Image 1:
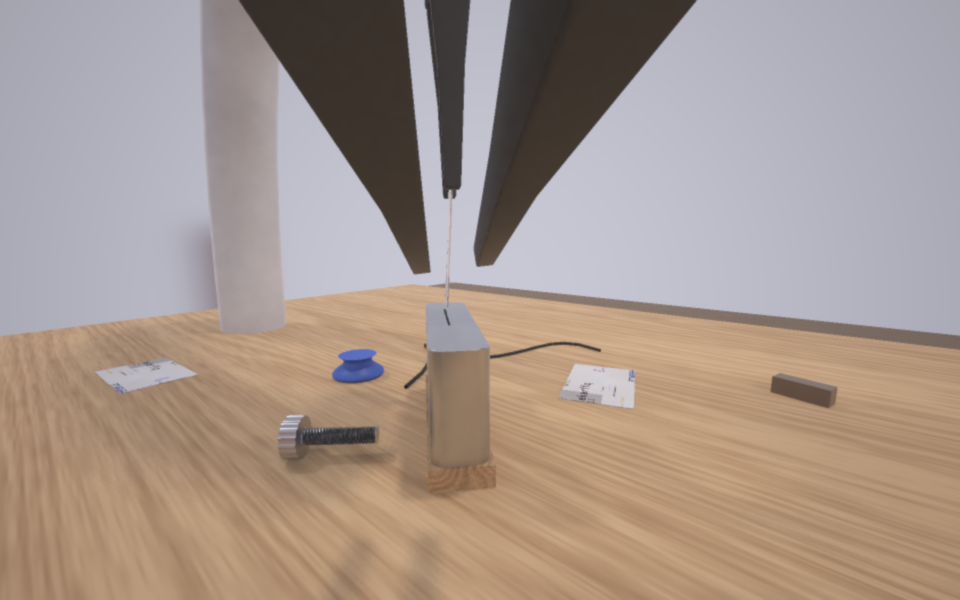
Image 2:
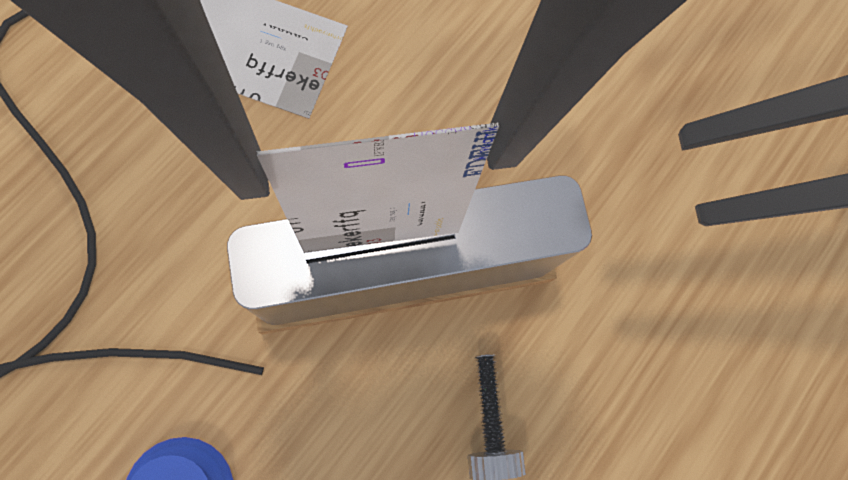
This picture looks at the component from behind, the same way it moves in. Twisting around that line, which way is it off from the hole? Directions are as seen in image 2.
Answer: Clockwise.

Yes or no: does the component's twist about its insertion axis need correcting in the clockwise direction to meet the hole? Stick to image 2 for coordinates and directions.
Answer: No

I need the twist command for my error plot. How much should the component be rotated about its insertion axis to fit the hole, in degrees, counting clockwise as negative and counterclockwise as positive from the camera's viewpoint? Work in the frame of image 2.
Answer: 2°

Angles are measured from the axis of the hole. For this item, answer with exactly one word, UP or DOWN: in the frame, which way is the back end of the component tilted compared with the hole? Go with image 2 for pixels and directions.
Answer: UP

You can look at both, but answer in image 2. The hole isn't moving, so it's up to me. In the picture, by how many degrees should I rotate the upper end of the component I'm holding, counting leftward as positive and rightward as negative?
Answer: -2°

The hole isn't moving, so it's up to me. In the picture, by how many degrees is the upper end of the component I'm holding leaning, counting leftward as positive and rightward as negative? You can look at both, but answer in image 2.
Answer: 2°
